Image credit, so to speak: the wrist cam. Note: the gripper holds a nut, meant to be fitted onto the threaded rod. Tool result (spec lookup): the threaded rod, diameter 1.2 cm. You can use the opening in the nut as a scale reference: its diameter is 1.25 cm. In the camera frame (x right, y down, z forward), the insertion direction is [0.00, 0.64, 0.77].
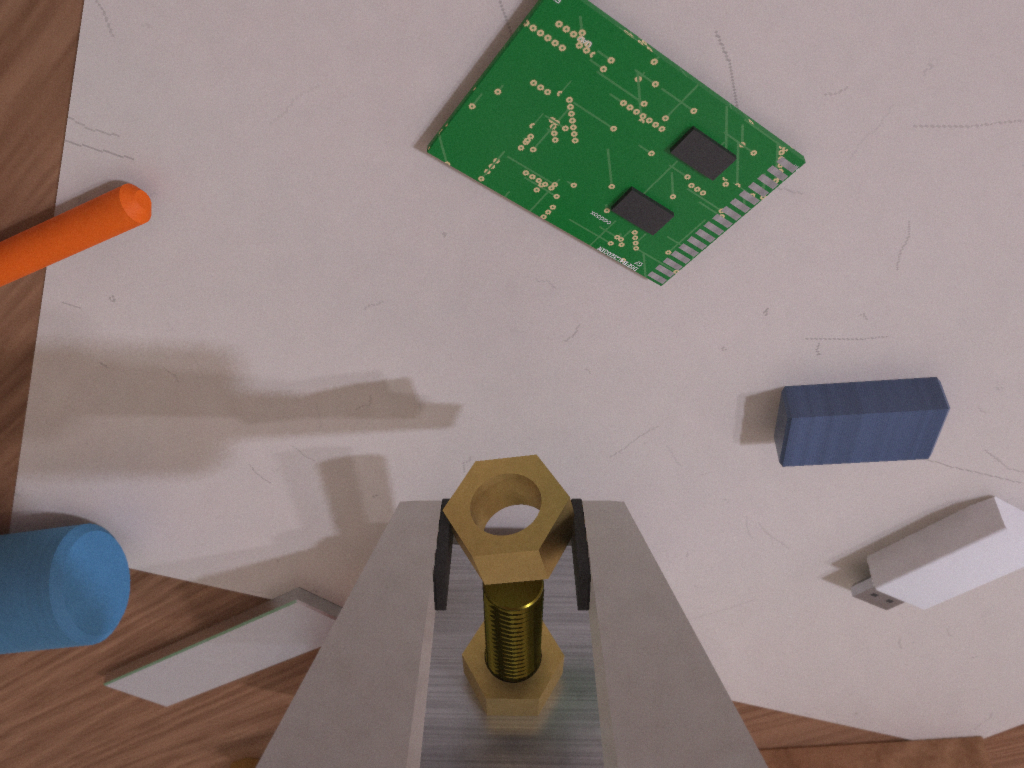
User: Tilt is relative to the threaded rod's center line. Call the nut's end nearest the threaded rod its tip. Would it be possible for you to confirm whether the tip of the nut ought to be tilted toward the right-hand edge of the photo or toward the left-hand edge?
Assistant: It ought to be tilted toward the left-hand edge.
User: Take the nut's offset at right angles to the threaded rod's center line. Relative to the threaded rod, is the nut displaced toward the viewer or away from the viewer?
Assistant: Away from the viewer
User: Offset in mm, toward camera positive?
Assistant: -2.6 mm
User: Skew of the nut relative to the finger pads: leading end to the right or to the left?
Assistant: right
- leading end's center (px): (516, 534)
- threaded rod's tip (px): (513, 581)
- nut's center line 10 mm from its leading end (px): (505, 504)
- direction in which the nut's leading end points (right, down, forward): [0.19, 0.64, 0.75]
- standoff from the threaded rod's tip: 12.7 mm
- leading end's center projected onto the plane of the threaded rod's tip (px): (516, 568)
